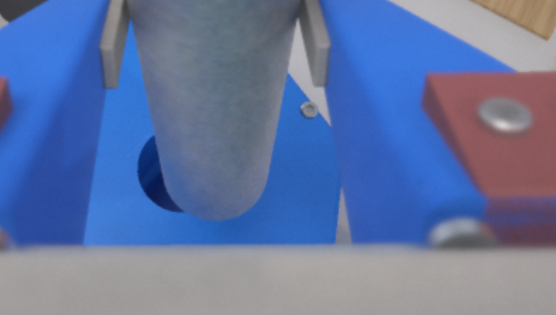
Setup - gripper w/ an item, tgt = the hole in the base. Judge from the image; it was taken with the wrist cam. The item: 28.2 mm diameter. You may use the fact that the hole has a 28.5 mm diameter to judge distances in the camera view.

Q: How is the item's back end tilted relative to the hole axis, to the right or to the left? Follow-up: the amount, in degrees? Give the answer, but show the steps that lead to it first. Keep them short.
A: Tip at [215, 171]
50 mm back along its center line: [214, 93]
If it were straight, that would be at [229, 97]
The difference has a component of 15.0 px to the left
At about 4.78 px/mm, that's 15.0 / 4.78 = 3.1 mm
Its back end leans asin(3.1 / 50) = 4° that way, so its tip points to the right
Final answer: 4° left
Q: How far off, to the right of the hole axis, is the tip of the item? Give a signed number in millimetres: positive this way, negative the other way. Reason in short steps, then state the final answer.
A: Tip at [215, 171], hole at [182, 167]
Gap along the axis ≈ 30.7 mm
Pushed straight in, it lands at [209, 202]
Its miss has a component of 30.8 px to the right
Scale that way ≈ 3.22 px/mm
Offset = 30.8 / 3.22 = 9.6 mm
Final answer: +9.6
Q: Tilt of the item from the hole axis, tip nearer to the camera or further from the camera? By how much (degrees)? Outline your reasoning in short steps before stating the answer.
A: Tip at [215, 171]
50 mm back along its center line: [214, 93]
If it were straight, that would be at [229, 97]
The difference has a component of 3.2 px further from the camera
At about 4.39 px/mm, that's 3.2 / 4.39 = 0.7 mm
Its back end leans asin(0.7 / 50) = 1° that way, so its tip points nearer to the camera
Final answer: 1° nearer
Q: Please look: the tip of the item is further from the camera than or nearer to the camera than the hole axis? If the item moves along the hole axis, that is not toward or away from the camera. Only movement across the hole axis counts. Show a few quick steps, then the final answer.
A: Tip at [215, 171], hole at [182, 167]
Gap along the axis ≈ 30.7 mm
Pushed straight in, it lands at [209, 202]
Its miss has a component of 30.8 px nearer to the camera
Scale that way ≈ 3.15 px/mm
Offset = 30.8 / 3.15 = 9.8 mm
Final answer: nearer
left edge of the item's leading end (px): [171, 166]
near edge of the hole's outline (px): [176, 212]
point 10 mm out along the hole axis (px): [183, 157]
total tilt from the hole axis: 4°
